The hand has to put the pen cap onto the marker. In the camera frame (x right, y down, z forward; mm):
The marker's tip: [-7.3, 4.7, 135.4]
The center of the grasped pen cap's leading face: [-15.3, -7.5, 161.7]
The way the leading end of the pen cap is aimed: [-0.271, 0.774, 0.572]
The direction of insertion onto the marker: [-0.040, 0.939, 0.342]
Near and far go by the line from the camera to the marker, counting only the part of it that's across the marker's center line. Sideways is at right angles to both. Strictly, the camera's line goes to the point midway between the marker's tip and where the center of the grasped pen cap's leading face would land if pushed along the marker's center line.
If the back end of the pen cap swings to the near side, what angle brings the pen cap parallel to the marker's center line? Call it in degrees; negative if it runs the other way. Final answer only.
-17.1
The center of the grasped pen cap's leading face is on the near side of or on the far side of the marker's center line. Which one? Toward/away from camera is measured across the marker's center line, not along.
Far side
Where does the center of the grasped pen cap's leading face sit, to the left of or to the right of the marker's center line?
Left
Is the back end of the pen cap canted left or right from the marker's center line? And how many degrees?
Right, 12.4°
